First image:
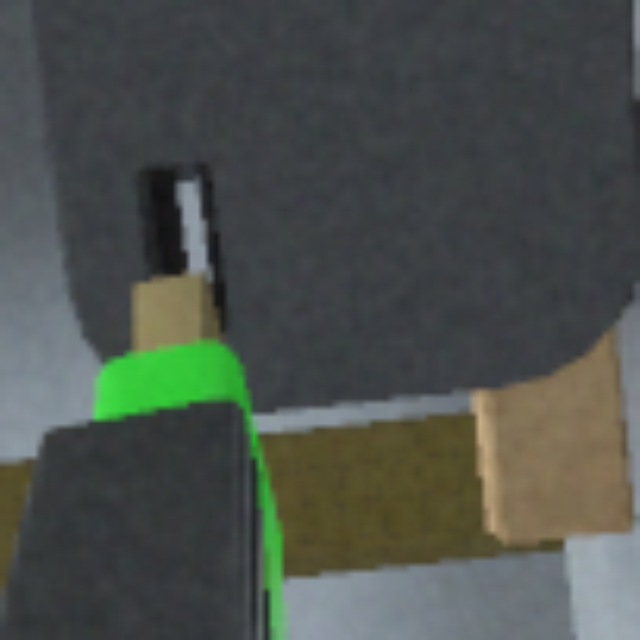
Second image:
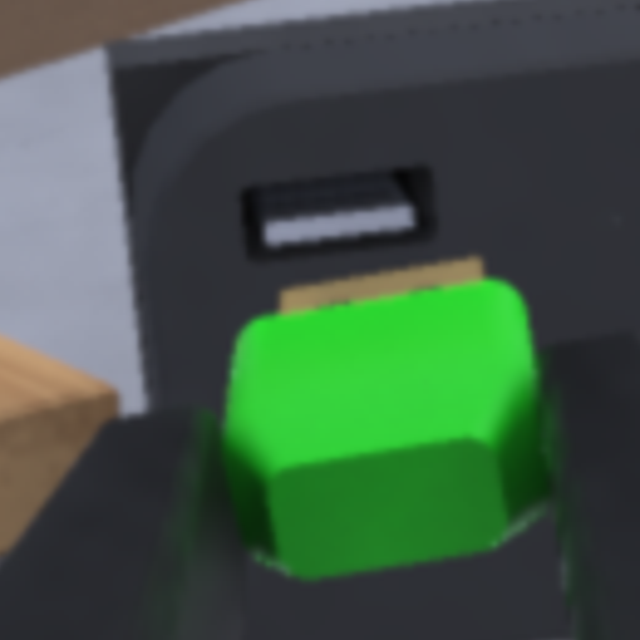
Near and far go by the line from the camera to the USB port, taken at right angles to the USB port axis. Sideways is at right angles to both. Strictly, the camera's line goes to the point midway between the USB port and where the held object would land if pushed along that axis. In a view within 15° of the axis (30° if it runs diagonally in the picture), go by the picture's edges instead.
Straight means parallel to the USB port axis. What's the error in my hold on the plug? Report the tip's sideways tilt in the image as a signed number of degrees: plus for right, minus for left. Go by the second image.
8°

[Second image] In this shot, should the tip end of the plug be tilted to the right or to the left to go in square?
It should be tilted to the left.

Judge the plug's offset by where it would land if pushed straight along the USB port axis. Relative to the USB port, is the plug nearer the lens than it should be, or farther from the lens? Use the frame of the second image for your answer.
Farther

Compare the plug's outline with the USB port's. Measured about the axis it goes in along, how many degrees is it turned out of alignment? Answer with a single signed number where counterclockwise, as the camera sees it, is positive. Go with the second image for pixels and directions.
+5 degrees

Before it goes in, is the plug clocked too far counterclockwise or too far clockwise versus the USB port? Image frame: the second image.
counterclockwise
